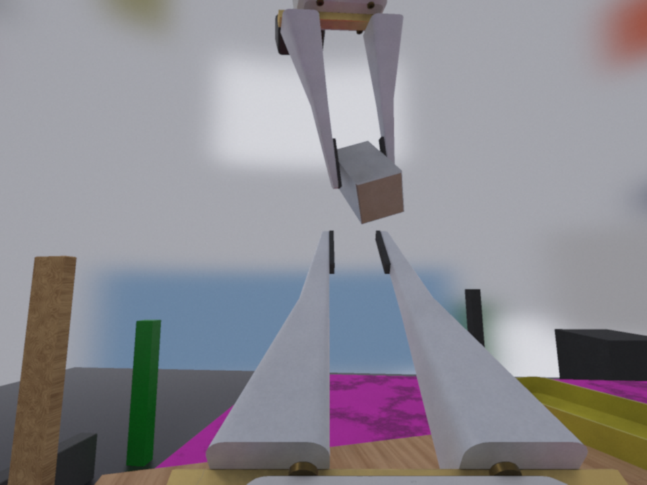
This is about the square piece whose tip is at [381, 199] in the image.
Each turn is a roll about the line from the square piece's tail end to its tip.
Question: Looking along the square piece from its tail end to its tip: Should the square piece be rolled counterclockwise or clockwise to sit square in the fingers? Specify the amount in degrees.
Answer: counterclockwise, 13°

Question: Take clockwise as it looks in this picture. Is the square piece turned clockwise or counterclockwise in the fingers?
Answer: counterclockwise

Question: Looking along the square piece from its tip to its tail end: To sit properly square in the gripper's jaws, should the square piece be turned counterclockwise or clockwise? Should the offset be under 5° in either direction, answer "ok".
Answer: clockwise

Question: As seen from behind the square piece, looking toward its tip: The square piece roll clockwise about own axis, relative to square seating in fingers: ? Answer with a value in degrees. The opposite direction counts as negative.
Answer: 13
